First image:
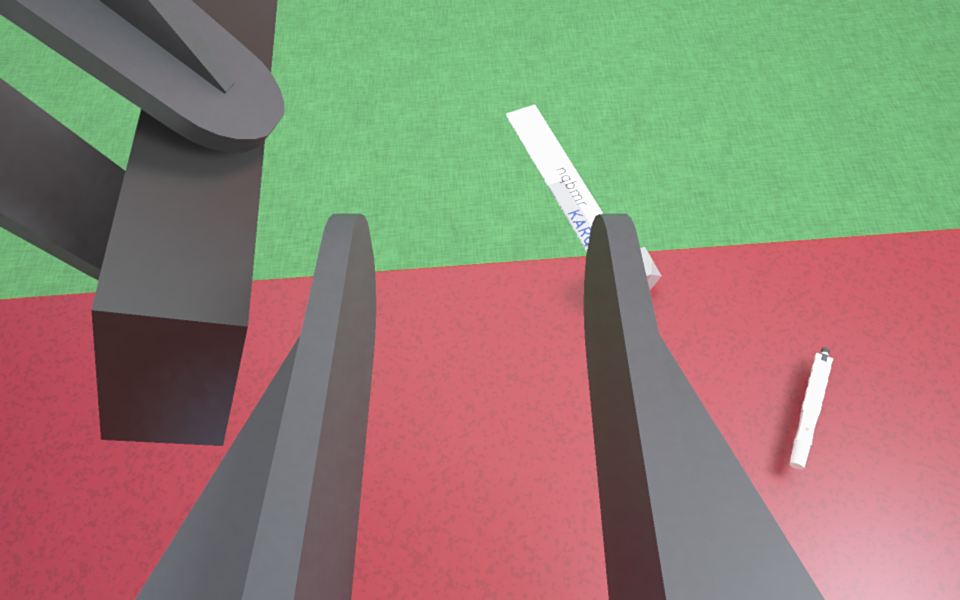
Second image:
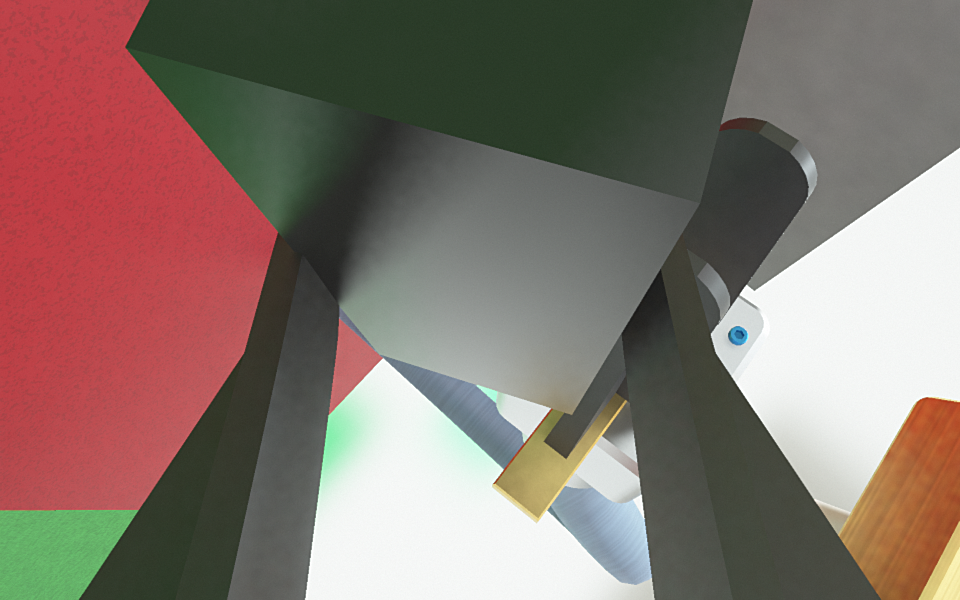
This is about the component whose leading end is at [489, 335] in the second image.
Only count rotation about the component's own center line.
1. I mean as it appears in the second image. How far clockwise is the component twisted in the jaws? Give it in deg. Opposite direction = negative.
18
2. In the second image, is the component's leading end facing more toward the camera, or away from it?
away
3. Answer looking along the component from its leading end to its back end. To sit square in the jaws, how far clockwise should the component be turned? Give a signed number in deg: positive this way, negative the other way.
18
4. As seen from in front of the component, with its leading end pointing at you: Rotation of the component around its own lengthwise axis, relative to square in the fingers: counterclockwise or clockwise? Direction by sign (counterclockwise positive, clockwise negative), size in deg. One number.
18
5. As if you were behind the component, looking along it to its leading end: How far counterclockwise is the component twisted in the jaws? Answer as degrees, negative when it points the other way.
-18
